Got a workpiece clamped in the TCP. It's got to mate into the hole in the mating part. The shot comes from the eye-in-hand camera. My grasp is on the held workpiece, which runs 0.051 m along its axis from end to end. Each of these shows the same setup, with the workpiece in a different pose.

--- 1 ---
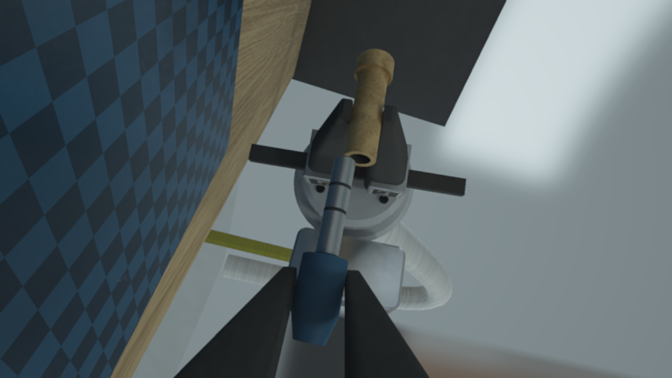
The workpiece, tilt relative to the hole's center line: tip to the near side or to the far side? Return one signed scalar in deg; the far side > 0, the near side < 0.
0
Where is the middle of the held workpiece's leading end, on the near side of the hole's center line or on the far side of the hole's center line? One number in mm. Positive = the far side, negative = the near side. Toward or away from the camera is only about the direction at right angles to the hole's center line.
-2.1
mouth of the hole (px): (359, 159)
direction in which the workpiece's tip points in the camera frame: [0.19, -0.91, 0.36]

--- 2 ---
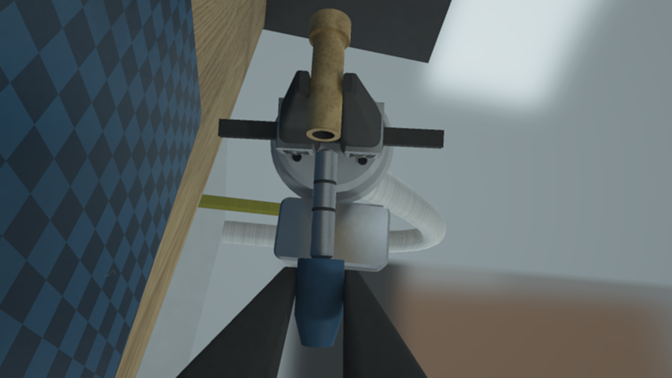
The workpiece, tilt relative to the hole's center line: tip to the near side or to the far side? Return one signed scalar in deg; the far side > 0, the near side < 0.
0
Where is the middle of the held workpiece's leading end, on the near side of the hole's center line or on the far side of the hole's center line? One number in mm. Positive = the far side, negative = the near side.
-1.1
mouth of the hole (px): (323, 135)
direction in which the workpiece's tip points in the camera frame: [0.04, -0.97, 0.23]
